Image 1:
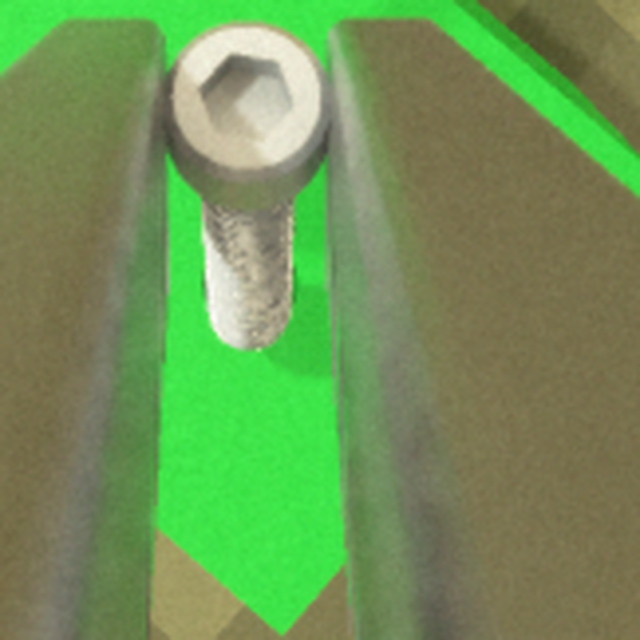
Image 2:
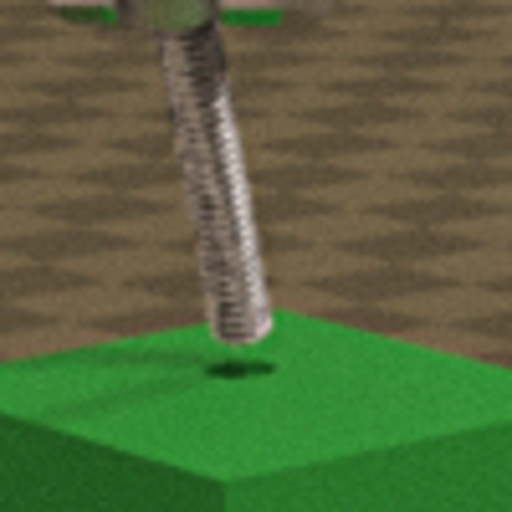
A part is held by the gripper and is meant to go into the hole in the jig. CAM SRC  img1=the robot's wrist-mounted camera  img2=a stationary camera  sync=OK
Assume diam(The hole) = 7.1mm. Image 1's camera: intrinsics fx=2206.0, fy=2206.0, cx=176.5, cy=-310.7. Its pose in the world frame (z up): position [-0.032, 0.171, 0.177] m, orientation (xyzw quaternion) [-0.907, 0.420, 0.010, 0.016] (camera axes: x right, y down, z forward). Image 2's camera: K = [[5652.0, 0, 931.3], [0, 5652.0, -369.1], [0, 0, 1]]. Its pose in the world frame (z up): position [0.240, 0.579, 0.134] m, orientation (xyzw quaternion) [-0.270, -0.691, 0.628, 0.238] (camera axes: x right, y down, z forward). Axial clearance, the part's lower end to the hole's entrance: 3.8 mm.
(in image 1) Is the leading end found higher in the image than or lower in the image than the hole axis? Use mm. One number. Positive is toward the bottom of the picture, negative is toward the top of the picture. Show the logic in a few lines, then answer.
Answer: Leading end at [249, 311], hole at [250, 284]
Gap along the axis ≈ 3.8 mm
Pushed straight in, it lands at [249, 297]
Its miss has a component of 13.6 px toward the bottom of the picture
Scale that way ≈ 13.55 px/mm
Offset = 13.6 / 13.55 = 1.0 mm
Answer: 1.0
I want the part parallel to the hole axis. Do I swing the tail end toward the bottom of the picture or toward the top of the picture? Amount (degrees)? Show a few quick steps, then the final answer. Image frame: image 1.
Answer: Leading end at [249, 311]
30 mm back along its center line: [247, 183]
If it were straight, that would be at [250, 444]
The difference has a component of 244.4 px toward the top of the picture
At about 16.82 px/mm, that's 244.4 / 16.82 = 14.5 mm
Its tail end leans asin(14.5 / 30) = 29° that way, so its leading end points toward the bottom of the picture
Answer: 29 degrees down
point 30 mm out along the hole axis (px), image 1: [251, 407]
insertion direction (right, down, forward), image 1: [0.03, 0.02, 1.00]
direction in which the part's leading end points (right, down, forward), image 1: [0.03, 0.50, 0.86]
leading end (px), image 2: [241, 327]
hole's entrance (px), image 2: [239, 369]
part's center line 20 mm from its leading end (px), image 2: [212, 165]
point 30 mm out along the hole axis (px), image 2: [232, 56]
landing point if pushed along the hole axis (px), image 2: [242, 366]
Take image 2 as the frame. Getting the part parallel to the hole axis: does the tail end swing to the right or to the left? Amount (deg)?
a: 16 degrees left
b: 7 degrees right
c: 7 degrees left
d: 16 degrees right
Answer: b
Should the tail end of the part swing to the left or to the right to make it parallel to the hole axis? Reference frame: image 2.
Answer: right
